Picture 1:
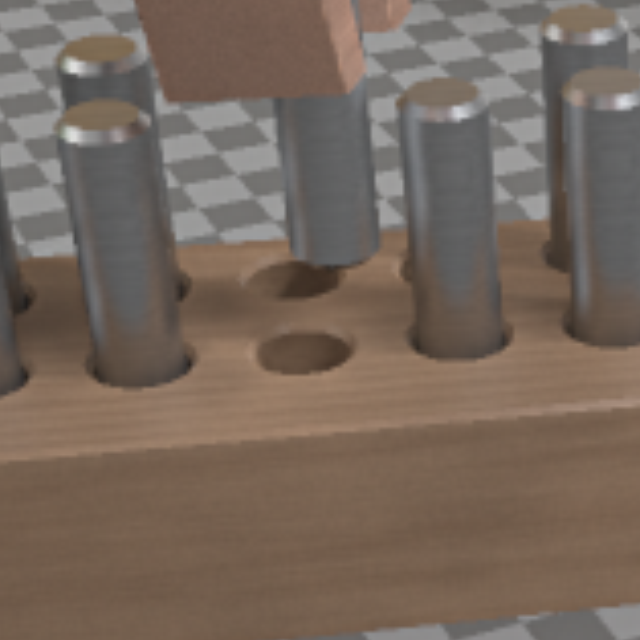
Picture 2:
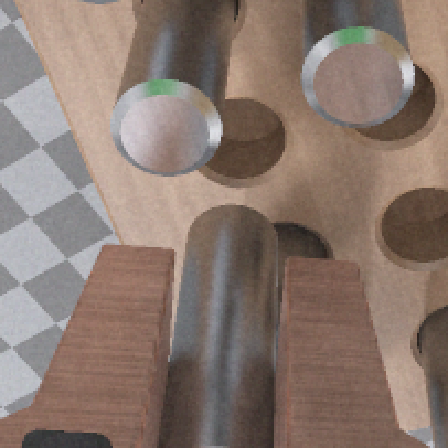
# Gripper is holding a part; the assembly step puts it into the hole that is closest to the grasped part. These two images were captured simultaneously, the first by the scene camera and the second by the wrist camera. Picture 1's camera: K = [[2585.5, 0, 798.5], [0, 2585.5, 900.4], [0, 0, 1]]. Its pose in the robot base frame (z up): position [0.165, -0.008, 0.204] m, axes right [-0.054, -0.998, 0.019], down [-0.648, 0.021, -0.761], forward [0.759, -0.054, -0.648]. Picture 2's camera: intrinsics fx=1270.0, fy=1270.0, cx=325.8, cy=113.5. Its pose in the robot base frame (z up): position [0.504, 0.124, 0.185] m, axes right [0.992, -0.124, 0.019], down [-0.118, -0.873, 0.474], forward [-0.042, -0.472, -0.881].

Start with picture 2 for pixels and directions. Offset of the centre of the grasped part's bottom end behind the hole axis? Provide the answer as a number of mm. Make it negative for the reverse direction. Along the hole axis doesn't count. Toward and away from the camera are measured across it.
+6.2
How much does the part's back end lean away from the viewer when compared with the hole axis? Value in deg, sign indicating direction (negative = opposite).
0
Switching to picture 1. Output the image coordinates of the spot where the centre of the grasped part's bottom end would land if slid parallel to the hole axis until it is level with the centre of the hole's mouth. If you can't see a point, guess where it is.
(346, 351)
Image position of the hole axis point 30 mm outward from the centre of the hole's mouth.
(277, 137)
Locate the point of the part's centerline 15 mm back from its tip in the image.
(325, 145)
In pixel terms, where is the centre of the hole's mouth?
(302, 347)
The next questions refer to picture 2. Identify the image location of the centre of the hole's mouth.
(239, 142)
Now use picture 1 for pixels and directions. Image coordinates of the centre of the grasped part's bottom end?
(336, 253)
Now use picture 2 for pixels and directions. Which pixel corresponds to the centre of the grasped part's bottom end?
(232, 237)
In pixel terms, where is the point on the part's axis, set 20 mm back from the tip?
(225, 333)
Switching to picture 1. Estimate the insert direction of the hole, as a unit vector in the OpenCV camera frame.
[-0.02, 0.76, 0.65]
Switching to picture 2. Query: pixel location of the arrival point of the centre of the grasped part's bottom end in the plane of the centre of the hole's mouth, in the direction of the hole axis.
(237, 180)
